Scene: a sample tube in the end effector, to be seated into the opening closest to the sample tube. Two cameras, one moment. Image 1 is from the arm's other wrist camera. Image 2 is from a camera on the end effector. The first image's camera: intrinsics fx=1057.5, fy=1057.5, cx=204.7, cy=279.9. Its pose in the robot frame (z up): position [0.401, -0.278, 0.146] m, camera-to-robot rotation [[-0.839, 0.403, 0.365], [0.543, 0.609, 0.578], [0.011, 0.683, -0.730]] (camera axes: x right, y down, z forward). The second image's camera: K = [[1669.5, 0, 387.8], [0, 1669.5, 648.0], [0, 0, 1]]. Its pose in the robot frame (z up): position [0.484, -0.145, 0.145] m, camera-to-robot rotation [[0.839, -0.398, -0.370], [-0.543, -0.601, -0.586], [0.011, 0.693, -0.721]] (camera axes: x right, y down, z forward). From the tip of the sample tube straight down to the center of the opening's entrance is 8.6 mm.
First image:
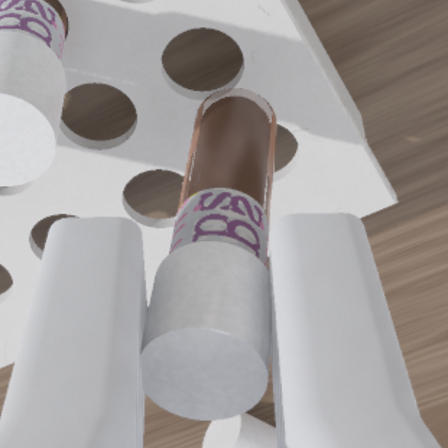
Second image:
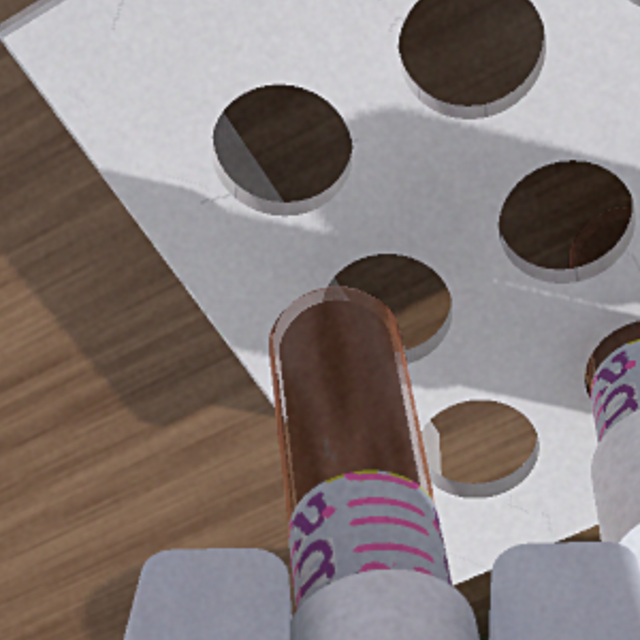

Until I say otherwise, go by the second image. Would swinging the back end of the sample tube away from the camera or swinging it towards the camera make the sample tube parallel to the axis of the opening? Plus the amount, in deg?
3 deg towards

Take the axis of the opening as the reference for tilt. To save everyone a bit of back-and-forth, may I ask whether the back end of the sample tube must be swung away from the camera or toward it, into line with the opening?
Toward

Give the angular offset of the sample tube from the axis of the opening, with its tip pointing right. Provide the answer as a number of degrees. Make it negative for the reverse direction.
-6

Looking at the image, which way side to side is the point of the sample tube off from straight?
Left

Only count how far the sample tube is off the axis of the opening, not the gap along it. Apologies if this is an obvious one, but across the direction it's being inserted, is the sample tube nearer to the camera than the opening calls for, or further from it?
nearer

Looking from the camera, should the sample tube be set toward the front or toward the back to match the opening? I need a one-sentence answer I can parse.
It should be set toward the back.

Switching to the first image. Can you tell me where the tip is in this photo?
[236, 120]

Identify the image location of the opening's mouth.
[202, 65]

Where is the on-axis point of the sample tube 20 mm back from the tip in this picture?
[224, 210]

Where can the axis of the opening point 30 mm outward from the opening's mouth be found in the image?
[204, 203]

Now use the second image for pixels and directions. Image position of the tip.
[333, 337]

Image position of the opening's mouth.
[387, 312]

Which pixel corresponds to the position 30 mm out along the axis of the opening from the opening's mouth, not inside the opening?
[391, 535]

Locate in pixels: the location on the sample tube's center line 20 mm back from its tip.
[359, 499]

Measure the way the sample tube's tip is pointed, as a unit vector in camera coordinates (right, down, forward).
[-0.11, -0.72, 0.68]

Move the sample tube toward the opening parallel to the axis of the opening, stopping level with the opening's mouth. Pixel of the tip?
[335, 280]

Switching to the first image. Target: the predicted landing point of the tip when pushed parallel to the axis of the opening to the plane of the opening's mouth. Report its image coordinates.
[234, 84]

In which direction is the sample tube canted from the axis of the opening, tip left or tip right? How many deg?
6 deg right

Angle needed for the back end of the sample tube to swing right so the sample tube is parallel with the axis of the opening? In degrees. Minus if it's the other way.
6
